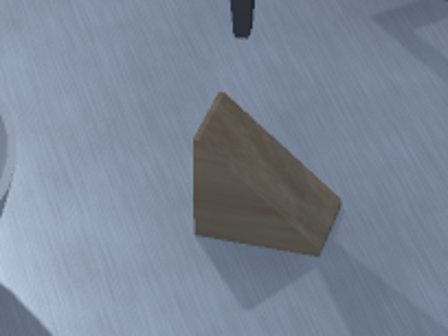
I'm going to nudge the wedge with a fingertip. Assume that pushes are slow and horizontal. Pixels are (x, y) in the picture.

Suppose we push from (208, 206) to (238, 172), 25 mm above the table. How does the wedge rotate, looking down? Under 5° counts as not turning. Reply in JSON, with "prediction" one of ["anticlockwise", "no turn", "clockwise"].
{"prediction": "no turn"}
